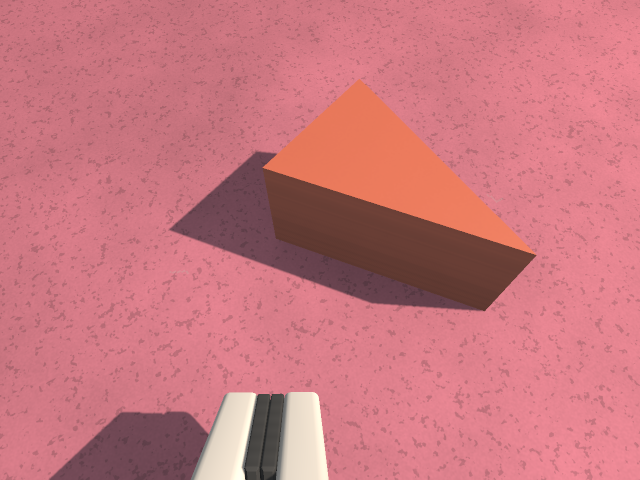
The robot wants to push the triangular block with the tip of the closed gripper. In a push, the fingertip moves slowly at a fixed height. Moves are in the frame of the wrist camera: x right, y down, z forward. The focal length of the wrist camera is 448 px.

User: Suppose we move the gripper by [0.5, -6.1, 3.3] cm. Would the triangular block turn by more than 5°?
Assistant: Yes.
